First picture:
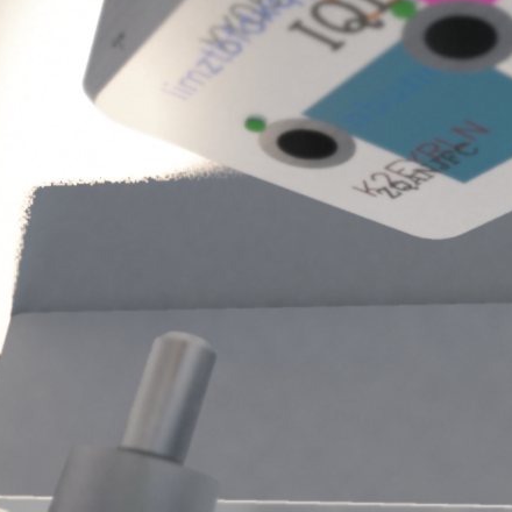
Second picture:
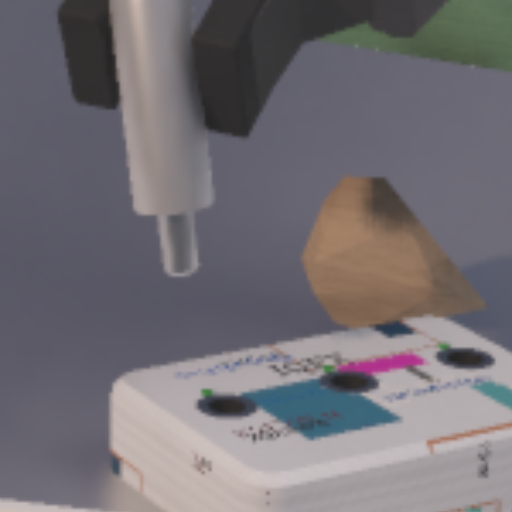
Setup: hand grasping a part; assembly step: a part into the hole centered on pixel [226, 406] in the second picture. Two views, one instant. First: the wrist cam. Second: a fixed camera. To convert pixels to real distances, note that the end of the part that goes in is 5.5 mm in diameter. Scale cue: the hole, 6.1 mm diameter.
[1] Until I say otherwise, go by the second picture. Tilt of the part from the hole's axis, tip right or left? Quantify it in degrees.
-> Right, 8°
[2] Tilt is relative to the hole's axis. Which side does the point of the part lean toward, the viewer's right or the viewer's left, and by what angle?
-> The viewer's right, 8°
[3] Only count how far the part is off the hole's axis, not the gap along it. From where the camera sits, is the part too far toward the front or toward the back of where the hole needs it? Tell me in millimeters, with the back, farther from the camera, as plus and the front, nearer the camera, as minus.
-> +3.5 mm
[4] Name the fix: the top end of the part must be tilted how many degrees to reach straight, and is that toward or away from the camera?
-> 3 degrees toward the camera
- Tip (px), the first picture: (188, 340)
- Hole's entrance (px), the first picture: (307, 144)
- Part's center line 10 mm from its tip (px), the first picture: (151, 455)
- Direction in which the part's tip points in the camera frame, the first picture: [0.20, -0.86, 0.47]
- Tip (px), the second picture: (182, 272)
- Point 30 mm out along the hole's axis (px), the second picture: (233, 223)
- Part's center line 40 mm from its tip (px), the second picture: (152, 21)
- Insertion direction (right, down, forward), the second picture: [-0.01, 0.96, 0.27]
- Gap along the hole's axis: 20.6 mm
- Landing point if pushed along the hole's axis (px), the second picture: (178, 396)
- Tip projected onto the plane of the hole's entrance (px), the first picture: (221, 137)
